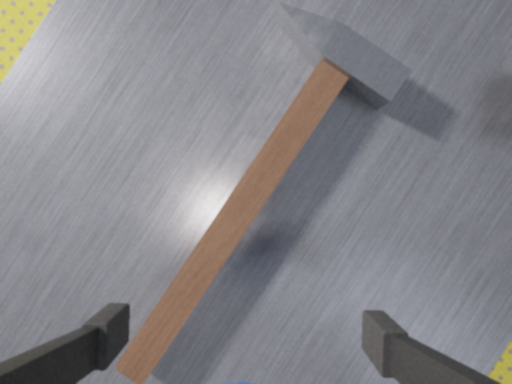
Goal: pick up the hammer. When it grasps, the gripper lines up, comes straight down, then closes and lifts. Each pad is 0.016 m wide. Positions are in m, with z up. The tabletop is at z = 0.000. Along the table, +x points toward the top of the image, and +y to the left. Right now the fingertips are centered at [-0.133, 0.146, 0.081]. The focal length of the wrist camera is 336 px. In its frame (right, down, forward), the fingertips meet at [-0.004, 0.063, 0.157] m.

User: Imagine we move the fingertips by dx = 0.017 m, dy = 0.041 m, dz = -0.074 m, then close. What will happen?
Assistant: It swings in the fingers, since they grip too far from its center of mass.

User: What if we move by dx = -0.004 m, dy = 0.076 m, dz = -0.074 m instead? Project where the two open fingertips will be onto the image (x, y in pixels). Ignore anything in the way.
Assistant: [56, 285] and [215, 290]

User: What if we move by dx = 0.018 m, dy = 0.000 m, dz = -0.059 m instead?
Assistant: [162, 258] and [331, 263]
